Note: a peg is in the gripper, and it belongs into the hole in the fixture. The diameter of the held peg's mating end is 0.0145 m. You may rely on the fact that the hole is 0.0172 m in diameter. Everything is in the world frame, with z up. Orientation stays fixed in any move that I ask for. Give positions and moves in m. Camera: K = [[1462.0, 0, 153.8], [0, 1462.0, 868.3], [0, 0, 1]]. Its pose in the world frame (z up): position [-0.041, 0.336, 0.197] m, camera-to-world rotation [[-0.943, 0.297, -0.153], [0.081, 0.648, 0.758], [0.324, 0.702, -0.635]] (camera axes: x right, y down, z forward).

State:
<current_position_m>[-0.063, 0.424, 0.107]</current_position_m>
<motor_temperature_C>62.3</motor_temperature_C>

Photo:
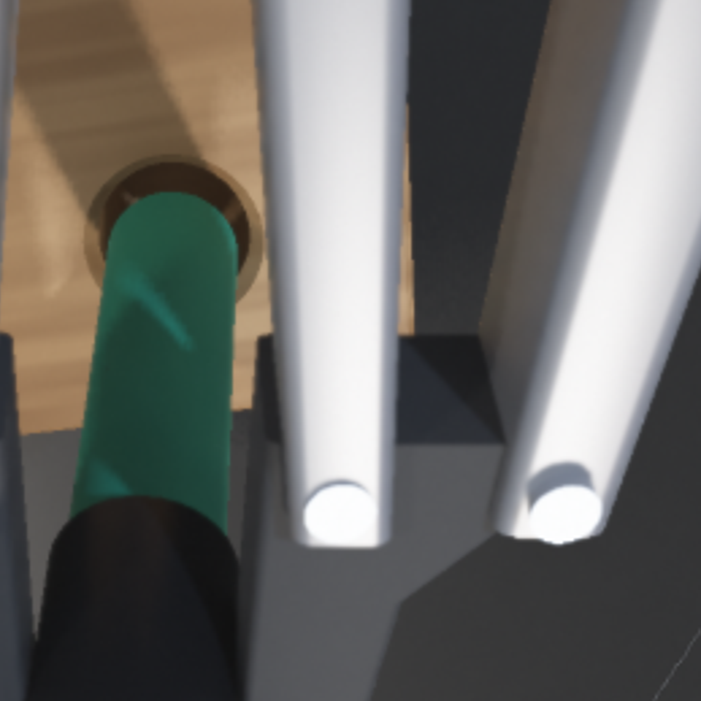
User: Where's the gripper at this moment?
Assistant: [-0.063, 0.424, 0.107]

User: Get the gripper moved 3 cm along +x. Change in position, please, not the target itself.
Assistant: [0.030, 0.000, 0.000]

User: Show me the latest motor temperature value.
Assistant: 62.3 C
